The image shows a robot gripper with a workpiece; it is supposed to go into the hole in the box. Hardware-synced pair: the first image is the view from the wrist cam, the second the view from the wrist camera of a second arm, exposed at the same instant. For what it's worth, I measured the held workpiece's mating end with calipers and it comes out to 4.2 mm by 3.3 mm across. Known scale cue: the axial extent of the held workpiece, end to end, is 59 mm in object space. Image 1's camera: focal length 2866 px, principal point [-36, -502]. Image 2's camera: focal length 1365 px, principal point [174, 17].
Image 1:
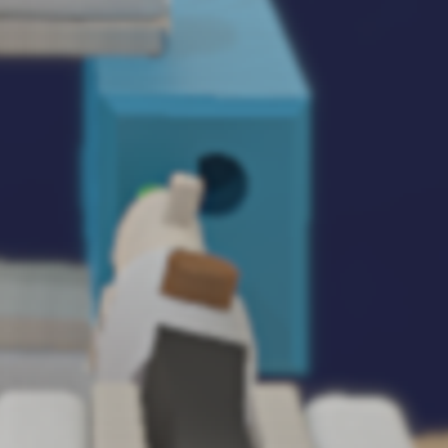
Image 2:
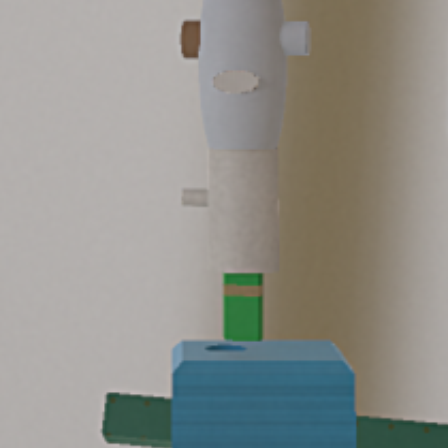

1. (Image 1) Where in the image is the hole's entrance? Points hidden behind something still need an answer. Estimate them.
[216, 185]

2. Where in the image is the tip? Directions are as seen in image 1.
[152, 217]

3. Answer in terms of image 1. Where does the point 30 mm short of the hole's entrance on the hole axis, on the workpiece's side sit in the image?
[251, 324]

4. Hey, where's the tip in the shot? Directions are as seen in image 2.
[243, 339]

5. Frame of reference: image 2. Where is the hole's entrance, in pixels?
[225, 348]

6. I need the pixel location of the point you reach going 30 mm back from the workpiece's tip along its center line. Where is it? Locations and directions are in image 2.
[242, 54]

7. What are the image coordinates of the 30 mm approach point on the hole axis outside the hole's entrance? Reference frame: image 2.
[224, 71]

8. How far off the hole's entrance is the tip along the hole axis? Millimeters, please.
1.8 mm

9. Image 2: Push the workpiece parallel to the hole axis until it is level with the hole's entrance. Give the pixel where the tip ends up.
[243, 356]

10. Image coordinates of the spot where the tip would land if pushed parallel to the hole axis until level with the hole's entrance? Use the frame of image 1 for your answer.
[151, 209]

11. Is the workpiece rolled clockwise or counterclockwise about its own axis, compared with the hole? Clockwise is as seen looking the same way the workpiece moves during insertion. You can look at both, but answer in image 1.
clockwise

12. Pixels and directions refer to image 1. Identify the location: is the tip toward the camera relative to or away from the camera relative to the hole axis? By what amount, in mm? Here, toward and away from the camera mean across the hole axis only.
away, 0.8 mm

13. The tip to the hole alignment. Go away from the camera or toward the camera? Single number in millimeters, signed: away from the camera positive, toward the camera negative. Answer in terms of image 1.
-0.8
